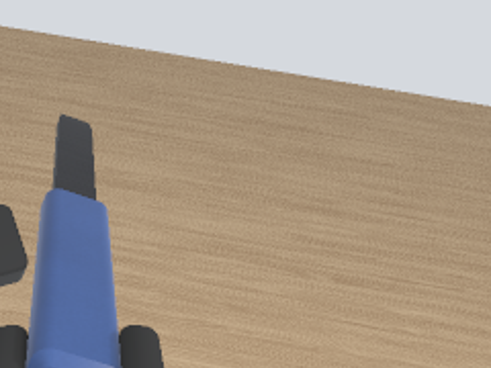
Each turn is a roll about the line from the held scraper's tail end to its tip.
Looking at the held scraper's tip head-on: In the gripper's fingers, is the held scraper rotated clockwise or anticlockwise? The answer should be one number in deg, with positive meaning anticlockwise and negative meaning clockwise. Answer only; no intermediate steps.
20
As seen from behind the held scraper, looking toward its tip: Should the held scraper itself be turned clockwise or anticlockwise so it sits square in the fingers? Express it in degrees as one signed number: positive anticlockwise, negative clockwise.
20
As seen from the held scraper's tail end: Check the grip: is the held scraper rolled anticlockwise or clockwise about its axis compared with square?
Clockwise
